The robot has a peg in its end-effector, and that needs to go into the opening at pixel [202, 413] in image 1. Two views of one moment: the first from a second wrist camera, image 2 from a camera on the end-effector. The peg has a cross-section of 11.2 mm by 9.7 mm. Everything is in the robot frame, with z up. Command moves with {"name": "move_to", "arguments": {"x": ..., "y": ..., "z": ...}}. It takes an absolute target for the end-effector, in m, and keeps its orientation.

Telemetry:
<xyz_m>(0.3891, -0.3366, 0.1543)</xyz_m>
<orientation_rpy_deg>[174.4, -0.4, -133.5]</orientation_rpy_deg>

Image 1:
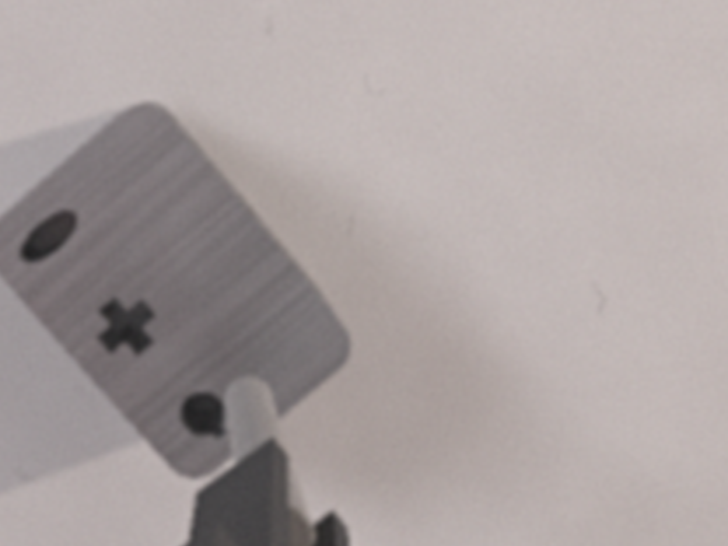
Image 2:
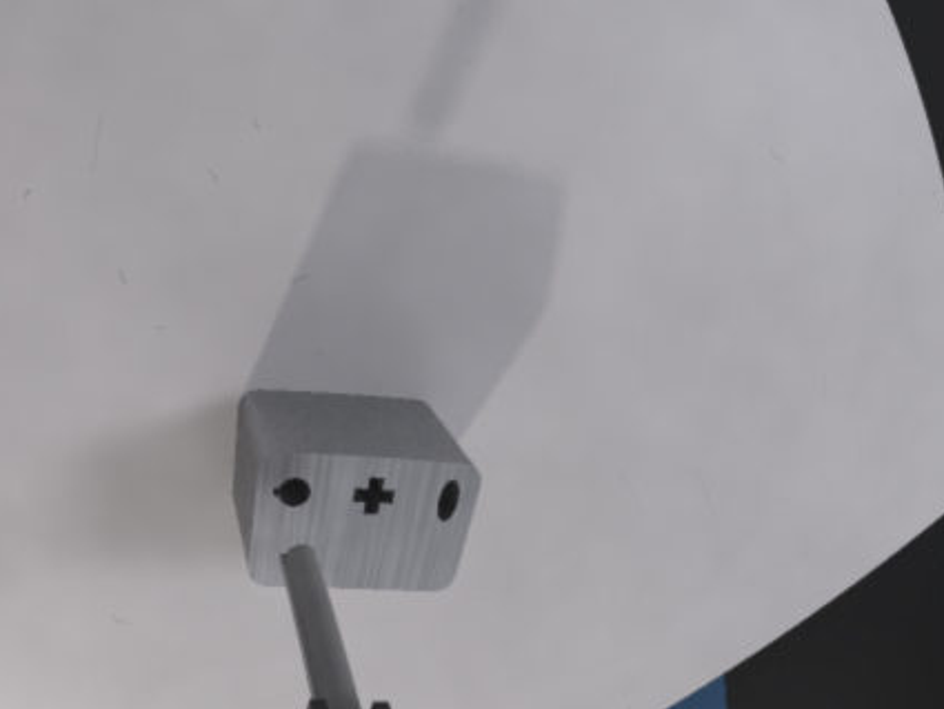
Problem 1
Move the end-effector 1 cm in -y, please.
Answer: {"name": "move_to", "arguments": {"x": 0.3891, "y": -0.3466, "z": 0.1543}}
